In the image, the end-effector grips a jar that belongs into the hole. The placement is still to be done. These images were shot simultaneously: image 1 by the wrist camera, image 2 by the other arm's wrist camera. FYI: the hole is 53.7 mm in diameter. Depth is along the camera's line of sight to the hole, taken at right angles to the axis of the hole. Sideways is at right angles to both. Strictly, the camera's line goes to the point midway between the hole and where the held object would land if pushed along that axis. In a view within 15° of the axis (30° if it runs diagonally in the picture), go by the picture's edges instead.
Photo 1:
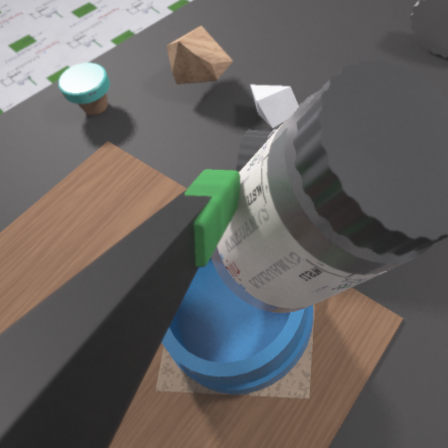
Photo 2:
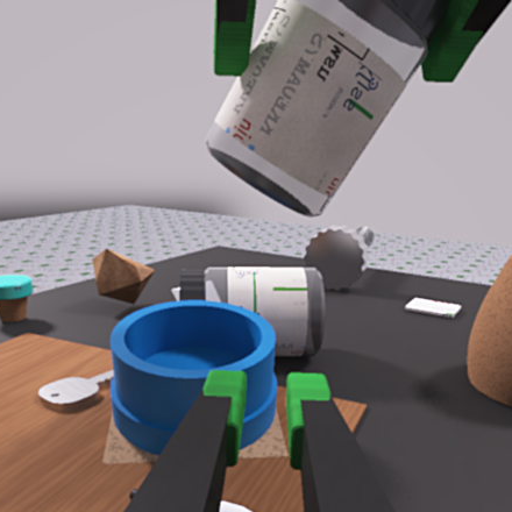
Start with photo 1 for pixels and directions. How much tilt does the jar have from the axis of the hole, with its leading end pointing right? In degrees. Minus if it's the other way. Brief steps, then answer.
Leading end at [275, 240]
50 mm back along its center line: [354, 181]
If it were straight, that would be at [256, 164]
The difference has a component of 84.4 px right
At about 3.92 px/mm, that's 84.4 / 3.92 = 21.5 mm
Its tail end leans asin(21.5 / 50) = 25° that way, so its leading end points left
Answer: -25
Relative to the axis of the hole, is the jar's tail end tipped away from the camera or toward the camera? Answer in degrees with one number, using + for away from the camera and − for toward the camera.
-15
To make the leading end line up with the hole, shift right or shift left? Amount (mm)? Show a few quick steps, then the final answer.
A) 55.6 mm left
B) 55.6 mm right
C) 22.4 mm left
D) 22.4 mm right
Leading end at [275, 240], hole at [229, 294]
Gap along the axis ≈ 57.9 mm
Pushed straight in, it lands at [287, 293]
Its miss has a component of 54.8 px right
Scale that way ≈ 2.45 px/mm
Offset = 54.8 / 2.45 = 22.4 mm
Answer: C
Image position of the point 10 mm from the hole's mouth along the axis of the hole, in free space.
[225, 287]
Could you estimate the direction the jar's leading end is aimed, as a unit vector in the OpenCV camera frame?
[-0.47, 0.43, 0.77]
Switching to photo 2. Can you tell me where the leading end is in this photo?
[261, 182]
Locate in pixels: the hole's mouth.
[193, 334]
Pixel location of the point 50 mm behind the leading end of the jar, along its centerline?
[346, 38]
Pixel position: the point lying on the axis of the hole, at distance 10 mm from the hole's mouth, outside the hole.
[193, 310]
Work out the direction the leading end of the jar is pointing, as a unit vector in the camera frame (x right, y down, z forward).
[-0.51, 0.76, 0.39]
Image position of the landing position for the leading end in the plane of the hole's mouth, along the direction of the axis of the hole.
[254, 330]
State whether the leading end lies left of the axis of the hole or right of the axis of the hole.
right
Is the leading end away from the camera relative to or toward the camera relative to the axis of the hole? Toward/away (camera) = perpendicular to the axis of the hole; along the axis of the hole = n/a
away
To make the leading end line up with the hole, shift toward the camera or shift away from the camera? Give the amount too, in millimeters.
toward, 3.5 mm
